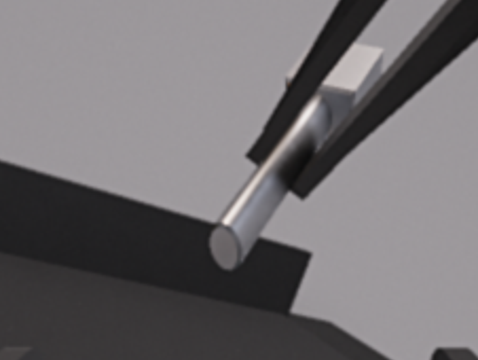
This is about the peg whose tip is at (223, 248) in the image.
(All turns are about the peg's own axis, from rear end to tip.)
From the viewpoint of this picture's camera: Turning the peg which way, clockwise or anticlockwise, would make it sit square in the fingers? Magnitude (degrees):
32° clockwise
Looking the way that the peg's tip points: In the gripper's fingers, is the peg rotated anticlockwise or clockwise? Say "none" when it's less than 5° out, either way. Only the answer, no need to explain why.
Clockwise
